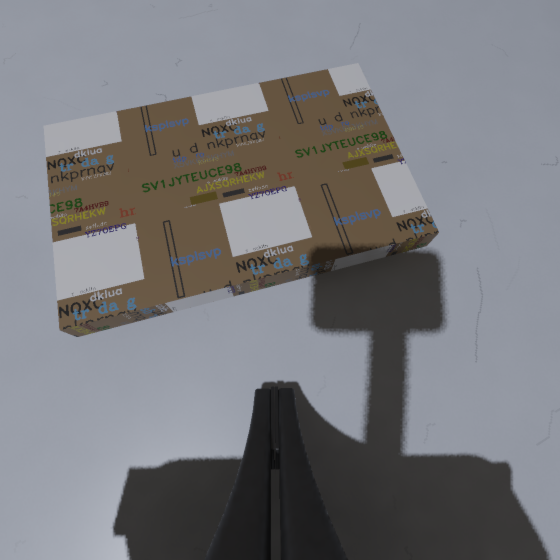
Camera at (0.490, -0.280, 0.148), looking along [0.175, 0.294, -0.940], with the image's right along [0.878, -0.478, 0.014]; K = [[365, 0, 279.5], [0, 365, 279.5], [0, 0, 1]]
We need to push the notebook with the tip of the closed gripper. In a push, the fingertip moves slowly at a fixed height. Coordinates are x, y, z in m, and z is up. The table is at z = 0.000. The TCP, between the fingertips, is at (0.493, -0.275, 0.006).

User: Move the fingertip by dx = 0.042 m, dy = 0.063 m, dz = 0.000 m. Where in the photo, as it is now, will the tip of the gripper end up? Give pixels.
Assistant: (291, 216)

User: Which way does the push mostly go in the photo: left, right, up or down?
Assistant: up

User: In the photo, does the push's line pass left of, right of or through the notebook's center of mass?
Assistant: Right of it

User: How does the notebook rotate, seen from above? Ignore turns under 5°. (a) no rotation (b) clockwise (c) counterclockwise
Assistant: c
